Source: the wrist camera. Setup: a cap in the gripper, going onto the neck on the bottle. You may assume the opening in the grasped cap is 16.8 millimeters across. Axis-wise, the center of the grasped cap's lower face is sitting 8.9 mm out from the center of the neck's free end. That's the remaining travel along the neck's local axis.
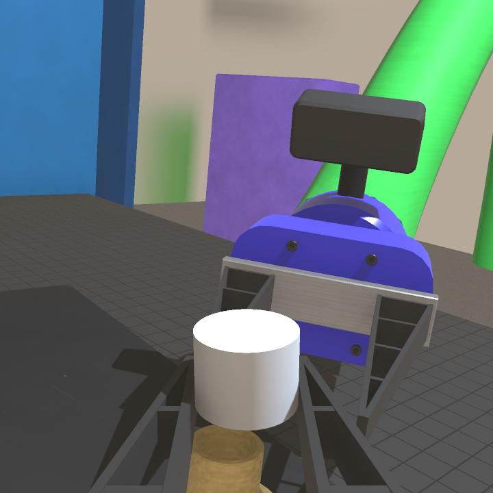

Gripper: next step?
Swing the cap's rear end 5° right and 3° away from the camera, pivoting on its leading end. Move the cap 3.3 mm left and 1.6 mm towards the camera. Then guide it straight on.
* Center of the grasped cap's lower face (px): [246, 402]
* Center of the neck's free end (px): [226, 442]
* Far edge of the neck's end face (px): [229, 423]
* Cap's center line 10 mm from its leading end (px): [246, 359]
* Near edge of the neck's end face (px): [224, 464]
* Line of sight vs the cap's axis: 60°
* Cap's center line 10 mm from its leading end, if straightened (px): [251, 358]
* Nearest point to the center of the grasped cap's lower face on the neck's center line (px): [230, 404]
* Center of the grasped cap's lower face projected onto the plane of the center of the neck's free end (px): [242, 440]
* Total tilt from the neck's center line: 6°
